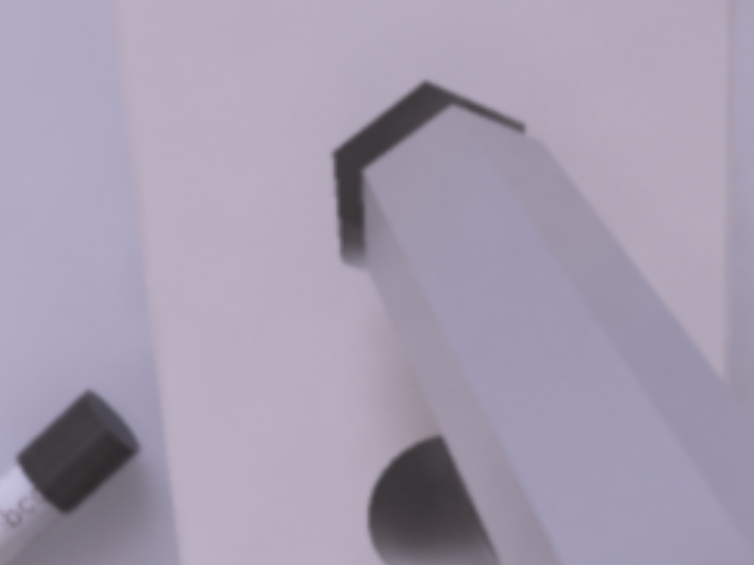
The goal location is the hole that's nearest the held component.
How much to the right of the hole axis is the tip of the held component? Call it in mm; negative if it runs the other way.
+1.2

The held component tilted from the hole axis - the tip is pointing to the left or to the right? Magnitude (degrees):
6 degrees left

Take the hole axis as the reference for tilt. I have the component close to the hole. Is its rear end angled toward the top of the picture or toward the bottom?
Bottom

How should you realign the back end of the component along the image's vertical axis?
Tilt it up

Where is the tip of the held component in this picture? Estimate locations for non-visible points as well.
(450, 202)

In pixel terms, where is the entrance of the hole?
(431, 194)

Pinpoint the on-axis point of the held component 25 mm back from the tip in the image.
(512, 306)

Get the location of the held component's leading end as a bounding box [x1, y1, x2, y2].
[370, 116, 530, 283]

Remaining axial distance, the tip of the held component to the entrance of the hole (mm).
Unclear when looking along the axis: about 0 to 9 mm. A side view would help.

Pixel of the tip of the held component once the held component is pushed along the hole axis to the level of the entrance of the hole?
(442, 194)
